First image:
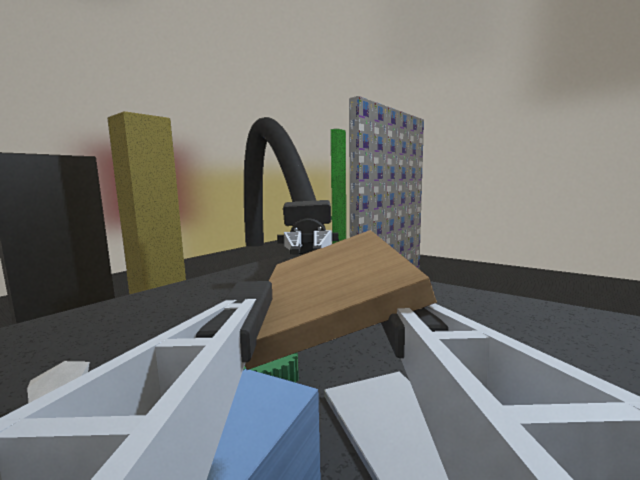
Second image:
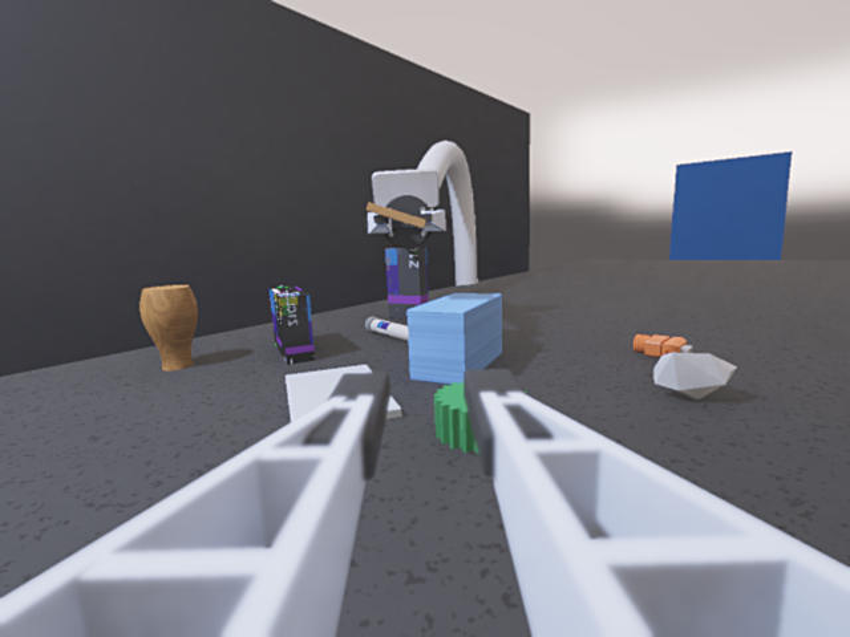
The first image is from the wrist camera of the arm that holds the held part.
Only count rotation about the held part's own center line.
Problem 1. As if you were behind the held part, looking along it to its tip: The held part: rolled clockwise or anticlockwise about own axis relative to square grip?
anticlockwise
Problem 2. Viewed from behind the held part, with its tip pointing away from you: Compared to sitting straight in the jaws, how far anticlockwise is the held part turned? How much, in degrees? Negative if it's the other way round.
19
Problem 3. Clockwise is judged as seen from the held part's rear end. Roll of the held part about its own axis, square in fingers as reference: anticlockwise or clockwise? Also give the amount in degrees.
anticlockwise, 19°
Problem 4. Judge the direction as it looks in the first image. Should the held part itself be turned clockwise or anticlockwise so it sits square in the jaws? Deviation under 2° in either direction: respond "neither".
clockwise
